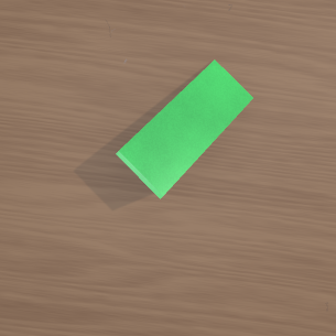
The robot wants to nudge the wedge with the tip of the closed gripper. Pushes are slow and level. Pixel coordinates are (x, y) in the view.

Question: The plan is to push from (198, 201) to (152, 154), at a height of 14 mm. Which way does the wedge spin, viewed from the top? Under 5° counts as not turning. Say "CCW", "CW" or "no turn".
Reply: CW
